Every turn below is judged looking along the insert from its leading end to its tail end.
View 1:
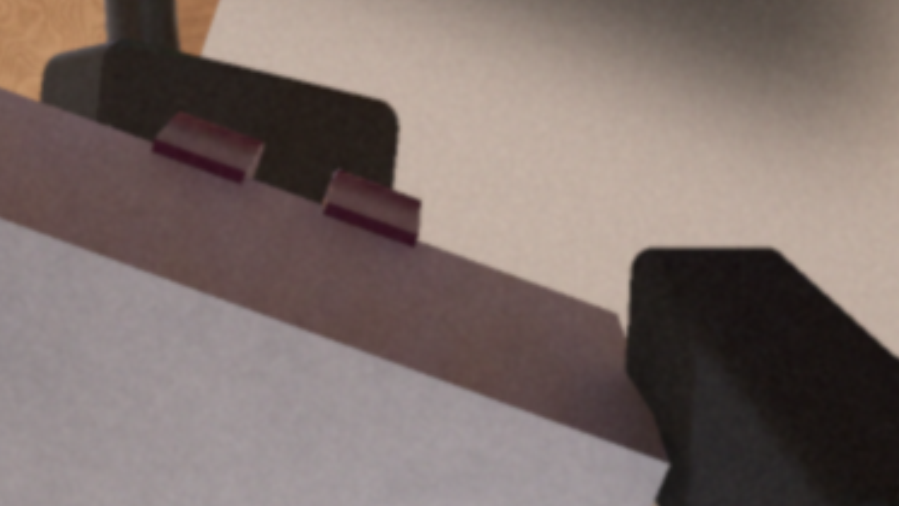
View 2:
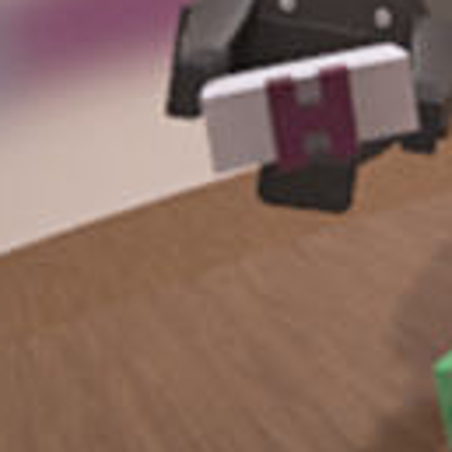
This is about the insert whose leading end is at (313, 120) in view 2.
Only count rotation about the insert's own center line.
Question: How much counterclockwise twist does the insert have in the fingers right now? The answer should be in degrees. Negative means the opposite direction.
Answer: 19.3
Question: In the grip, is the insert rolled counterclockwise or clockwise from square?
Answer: counterclockwise
